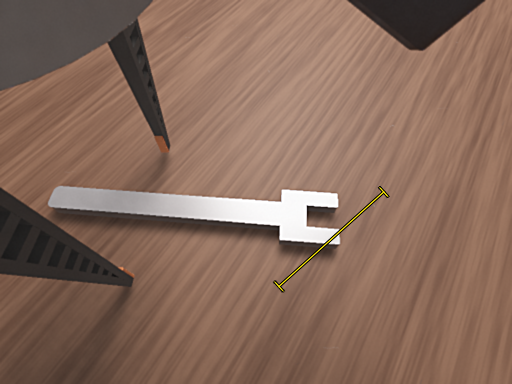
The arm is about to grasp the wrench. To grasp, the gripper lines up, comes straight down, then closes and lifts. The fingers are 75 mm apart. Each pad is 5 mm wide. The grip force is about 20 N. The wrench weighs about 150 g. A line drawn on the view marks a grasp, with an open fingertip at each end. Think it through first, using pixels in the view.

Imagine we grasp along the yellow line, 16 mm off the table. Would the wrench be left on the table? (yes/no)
Open fingertips: (278, 286) and (383, 191)
Way in: clear.
Between the pads: nothing. They close 8 mm short of it.
Answer: yes
